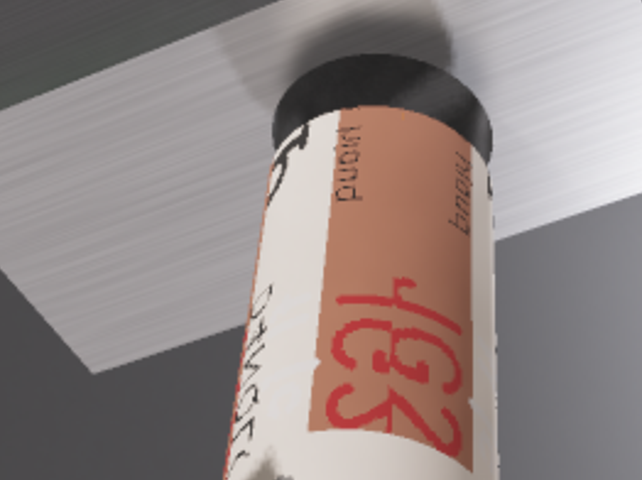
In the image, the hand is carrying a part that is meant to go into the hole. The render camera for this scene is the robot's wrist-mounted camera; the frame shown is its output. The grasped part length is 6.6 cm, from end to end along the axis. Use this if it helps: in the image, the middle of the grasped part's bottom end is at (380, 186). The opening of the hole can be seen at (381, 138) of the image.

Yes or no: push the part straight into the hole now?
Yes. It's lined up and straight, so slide it straight in.
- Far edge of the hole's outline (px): (376, 217)
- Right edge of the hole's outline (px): (492, 147)
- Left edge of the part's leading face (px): (269, 177)
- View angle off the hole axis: 47°
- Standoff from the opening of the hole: 5 mm
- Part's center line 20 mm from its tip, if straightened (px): (365, 420)
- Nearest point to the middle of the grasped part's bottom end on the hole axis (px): (378, 188)
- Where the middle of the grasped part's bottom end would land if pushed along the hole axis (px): (383, 136)
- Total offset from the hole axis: 0 mm
